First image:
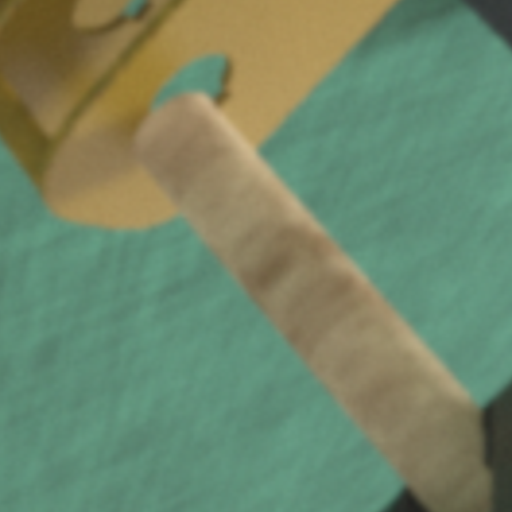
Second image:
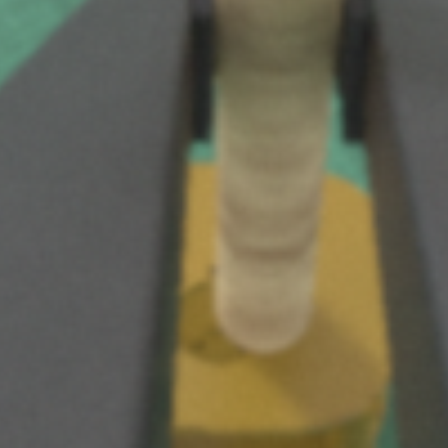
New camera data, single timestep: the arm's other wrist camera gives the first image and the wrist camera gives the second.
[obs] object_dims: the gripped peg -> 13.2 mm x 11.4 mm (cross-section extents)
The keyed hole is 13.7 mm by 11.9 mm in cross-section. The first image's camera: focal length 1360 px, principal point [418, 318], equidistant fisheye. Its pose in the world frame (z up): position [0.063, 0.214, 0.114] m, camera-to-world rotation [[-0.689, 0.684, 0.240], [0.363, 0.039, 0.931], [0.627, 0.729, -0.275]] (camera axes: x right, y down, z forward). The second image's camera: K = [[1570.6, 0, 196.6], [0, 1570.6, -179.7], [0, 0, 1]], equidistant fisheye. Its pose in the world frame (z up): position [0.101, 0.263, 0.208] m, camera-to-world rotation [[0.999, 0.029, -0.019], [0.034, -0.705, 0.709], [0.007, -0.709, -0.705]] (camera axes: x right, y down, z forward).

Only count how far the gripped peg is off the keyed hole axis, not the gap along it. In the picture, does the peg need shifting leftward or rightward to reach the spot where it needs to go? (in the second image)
It needs shifting leftward.
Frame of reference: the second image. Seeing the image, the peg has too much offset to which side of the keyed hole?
The right
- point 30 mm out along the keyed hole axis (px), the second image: [225, 195]
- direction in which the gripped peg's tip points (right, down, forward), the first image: [-0.63, -0.71, 0.30]
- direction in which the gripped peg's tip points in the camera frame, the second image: [0.01, 0.69, 0.72]
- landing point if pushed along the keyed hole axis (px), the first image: [170, 126]
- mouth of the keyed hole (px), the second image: [220, 321]
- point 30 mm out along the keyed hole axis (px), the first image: [344, 272]
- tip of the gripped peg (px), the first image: [171, 127]
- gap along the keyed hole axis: 0.3 mm
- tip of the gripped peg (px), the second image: [264, 310]
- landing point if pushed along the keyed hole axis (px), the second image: [263, 311]
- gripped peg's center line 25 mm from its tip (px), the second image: [268, 210]
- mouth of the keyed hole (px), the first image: [192, 91]
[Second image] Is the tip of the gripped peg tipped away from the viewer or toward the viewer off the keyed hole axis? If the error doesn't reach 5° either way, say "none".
none
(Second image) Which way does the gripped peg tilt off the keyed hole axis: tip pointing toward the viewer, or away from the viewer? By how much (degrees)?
away, 1.3°
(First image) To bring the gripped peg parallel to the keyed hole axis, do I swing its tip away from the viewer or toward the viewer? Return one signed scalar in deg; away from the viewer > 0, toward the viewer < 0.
-1.5
